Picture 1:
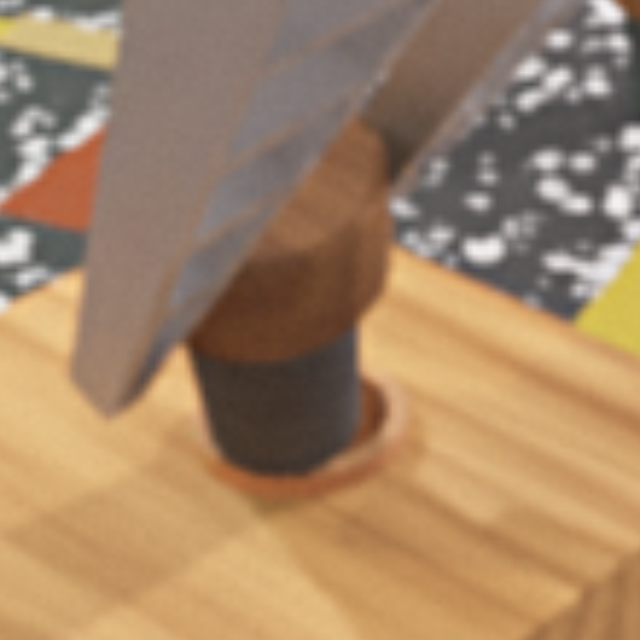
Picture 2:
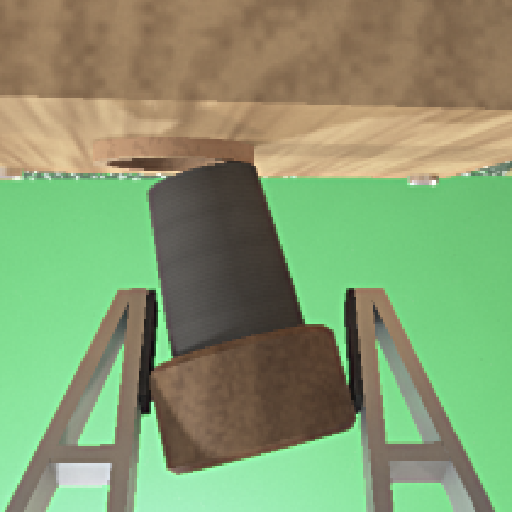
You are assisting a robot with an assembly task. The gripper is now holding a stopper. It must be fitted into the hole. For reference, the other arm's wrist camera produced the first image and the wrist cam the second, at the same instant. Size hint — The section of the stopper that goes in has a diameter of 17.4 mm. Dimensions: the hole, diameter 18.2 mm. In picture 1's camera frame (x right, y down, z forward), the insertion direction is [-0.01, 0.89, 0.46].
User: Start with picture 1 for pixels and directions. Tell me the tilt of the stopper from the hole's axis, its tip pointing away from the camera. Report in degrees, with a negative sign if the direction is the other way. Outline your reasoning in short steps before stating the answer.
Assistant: If it were straight, the stopper would be seen about 55° from end-on
It's seen about 38° from end-on
Its back end leans 55 - 38 = 17° towards the camera, so its tip points away from the camera
Answer: 17
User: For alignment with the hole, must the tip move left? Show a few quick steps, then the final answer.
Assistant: Tip at (284,416), hole at (301,412)
Gap along the axis ≈ 2.4 mm
Pushed straight in, it lands at (285,436)
Its miss has a component of 17.4 px left
Scale that way ≈ 9.98 px/mm
Offset = 17.4 / 9.98 = 1.7 mm
Answer: no
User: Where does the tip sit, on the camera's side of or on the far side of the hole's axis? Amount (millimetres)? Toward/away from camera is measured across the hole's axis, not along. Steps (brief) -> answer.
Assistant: Picture 1: tip at (284,416), hole at (301,412)
Picture 2: tip at (202,181), hole at (173,165)
Let g be the gap along the axis, d the offset away from picture 1's camera, and s the offset to the right in picture 1
s ≈ -1.7 mm
In picture 1 it looks -0.2 mm out along the axis: 0.82 g + 0.57 d = -0.2
In picture 2 it looks 3.9 mm across the axis (right is positive): -0.68 d - 0.73 s = 3.9
Solving: g = 2.5 mm, d = -3.9 mm
Answer: camera's side, 3.9 mm
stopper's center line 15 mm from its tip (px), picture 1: (270,319)
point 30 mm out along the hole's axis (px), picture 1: (282,154)
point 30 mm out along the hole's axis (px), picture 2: (169,390)
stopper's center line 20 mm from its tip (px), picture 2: (236,327)
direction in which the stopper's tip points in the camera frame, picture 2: [-0.24, -0.92, 0.30]
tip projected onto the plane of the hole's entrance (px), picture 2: (202,164)
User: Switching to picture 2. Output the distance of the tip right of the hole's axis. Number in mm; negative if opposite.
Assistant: 4.0
